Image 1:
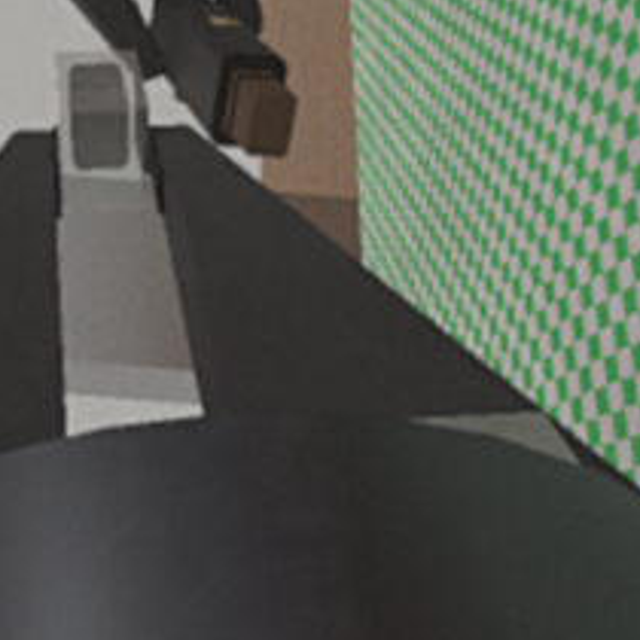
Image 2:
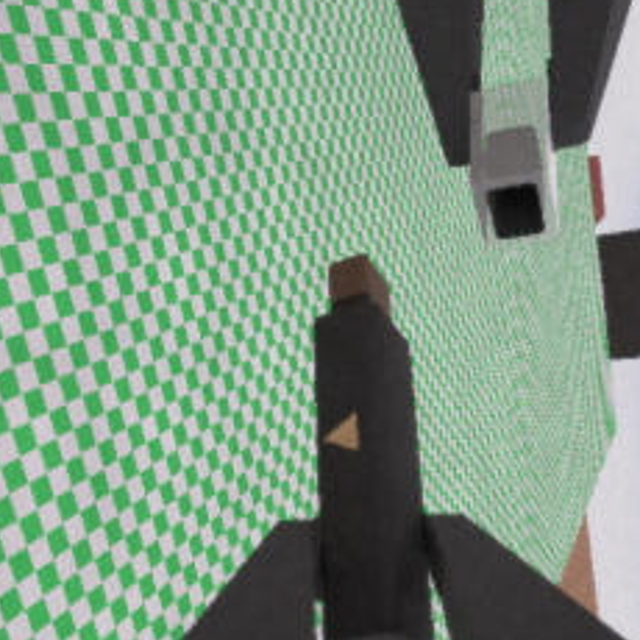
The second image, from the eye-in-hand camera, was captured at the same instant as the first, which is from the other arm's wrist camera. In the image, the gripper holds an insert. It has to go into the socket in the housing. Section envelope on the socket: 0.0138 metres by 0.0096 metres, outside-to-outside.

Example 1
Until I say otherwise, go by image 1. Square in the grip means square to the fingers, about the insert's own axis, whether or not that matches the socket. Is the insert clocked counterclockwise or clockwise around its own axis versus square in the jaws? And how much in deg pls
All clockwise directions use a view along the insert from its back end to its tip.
counterclockwise, 26.6°
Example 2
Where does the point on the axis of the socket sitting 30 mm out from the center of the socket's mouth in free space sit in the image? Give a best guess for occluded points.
(87, 43)
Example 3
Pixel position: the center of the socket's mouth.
(95, 98)
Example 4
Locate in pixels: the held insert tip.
(272, 126)
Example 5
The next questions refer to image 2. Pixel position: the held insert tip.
(359, 275)
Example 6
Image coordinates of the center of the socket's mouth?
(515, 212)
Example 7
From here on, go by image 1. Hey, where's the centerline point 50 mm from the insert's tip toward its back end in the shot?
(204, 54)
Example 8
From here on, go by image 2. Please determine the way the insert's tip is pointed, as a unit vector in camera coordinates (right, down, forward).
[-0.05, -0.90, 0.44]
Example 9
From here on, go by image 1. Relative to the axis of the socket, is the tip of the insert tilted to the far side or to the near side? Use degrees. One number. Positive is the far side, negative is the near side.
-2.0
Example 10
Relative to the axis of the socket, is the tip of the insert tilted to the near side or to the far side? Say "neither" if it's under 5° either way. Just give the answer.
neither
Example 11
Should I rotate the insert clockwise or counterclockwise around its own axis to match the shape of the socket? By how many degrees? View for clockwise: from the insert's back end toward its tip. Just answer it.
clockwise, 8.2°
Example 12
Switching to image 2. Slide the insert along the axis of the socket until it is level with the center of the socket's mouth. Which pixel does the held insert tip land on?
(359, 266)
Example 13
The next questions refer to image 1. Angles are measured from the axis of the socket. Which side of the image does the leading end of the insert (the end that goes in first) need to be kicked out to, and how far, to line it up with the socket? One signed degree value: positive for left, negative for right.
6.6°
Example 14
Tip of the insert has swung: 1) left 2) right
2
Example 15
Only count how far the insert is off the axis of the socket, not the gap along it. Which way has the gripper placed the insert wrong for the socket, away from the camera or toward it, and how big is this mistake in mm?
Away from the camera, 18.4 mm.
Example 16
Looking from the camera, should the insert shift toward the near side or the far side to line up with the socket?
Near side
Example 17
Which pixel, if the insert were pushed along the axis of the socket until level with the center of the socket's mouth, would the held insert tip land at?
(275, 132)
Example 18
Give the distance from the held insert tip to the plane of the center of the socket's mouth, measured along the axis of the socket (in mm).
2.5 mm
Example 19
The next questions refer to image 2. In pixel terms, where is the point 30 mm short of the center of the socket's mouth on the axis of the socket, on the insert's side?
(517, 341)
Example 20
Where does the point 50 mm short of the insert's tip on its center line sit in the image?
(371, 496)
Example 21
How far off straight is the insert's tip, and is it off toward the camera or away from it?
2.5°, toward the camera
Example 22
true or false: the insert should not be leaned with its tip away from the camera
false
